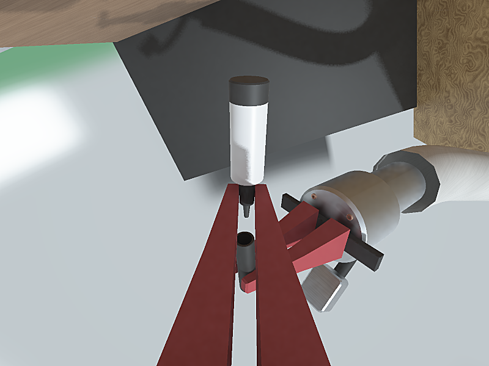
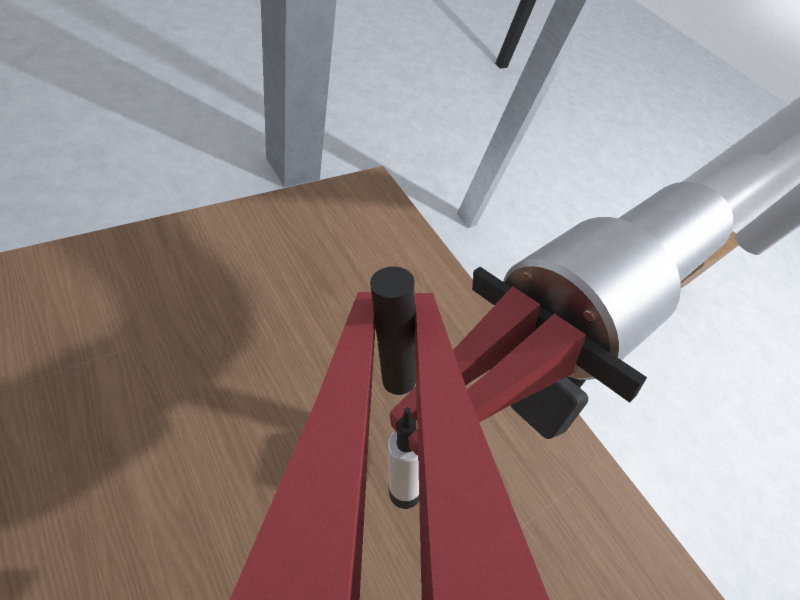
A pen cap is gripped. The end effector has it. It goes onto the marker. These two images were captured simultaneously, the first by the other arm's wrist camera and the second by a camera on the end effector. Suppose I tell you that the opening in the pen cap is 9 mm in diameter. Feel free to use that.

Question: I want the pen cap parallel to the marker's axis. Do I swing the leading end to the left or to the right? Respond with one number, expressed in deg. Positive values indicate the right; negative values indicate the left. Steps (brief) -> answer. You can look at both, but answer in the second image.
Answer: Leading end at [399, 380]
30 mm back along its center line: [395, 326]
If it were straight, that would be at [399, 318]
The difference has a component of 3.8 px to the left
At about 3.33 px/mm, that's 3.8 / 3.33 = 1.1 mm
Its tail end leans asin(1.1 / 30) = 2° that way, so its leading end points to the right
=> -2
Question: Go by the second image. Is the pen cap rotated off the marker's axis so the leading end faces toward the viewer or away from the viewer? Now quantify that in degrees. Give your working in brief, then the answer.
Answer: If it were straight, the pen cap would be seen about 38° from end-on
It's seen about 32° from end-on
Its tail end leans 38 - 32 = 6° toward the viewer, so its leading end points away from the viewer
=> Away, 6 degrees
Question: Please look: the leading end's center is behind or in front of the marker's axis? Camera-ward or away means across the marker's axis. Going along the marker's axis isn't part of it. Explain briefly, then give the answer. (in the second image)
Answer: The second image: leading end at [399, 380], marker at [407, 409]
The first image: leading end at [244, 238], marker at [246, 216]
Let g be the gap along the axis, d the offset away from the second image's camera, and s the offset to the right in the second image
s ≈ -3.2 mm
In the second image it looks 9.9 mm out along the axis: 0.57 g + 0.82 d + 0.01 s = 9.9
In the first image it looks -1.0 mm across the axis (right is positive): -0.78 d + 0.63 s = -1.0
Solving: g = 19.3 mm, d = -1.3 mm
=> In front
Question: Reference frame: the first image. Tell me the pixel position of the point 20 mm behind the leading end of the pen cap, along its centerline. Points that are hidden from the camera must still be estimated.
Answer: [245, 259]
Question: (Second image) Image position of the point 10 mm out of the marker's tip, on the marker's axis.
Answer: [407, 393]
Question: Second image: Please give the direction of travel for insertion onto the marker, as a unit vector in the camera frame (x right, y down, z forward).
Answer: [0.00, 0.75, 0.66]
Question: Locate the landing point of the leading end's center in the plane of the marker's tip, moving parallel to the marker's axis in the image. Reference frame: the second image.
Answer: [399, 412]
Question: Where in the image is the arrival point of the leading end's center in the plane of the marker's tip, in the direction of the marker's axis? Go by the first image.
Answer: [244, 212]
